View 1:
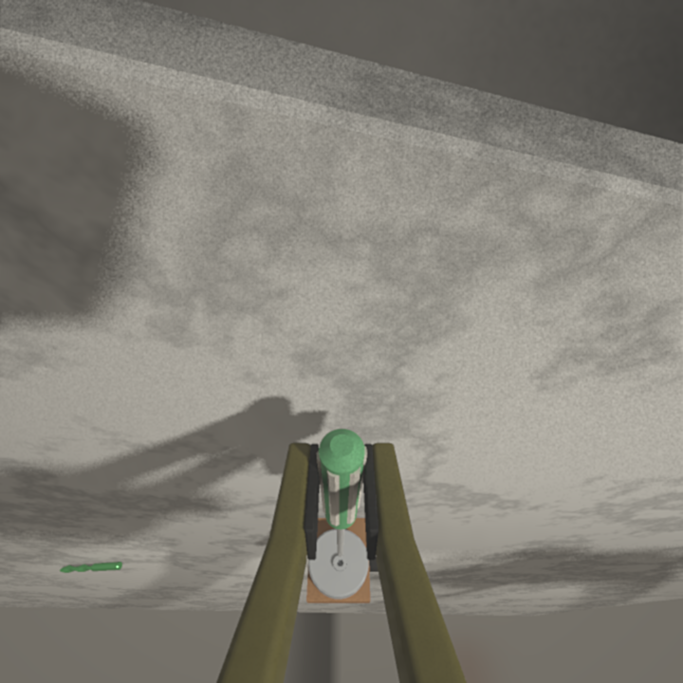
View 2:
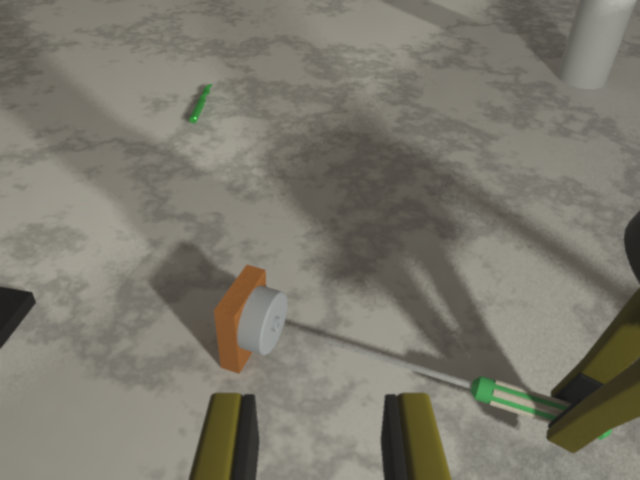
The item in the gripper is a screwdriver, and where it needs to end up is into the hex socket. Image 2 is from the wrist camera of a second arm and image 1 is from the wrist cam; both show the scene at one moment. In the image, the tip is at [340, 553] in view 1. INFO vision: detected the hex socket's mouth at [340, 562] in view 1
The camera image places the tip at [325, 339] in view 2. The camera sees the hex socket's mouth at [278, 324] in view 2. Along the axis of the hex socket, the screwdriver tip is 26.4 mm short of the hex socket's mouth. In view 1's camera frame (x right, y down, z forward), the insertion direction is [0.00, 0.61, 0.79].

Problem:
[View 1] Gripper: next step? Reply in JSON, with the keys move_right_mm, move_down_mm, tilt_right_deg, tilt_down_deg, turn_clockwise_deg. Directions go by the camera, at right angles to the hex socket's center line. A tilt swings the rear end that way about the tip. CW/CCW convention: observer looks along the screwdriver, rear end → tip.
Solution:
{"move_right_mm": -0.1, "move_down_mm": 0.0, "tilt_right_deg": 0, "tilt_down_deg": 0, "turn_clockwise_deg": 0}
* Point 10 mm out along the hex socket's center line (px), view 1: [340, 559]
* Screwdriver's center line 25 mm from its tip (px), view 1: [340, 543]
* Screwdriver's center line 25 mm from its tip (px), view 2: [371, 354]
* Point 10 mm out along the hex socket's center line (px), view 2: [296, 330]
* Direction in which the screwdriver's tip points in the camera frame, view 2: [-0.93, -0.25, 0.26]
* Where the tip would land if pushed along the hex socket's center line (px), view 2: [278, 324]
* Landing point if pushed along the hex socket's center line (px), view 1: [340, 562]
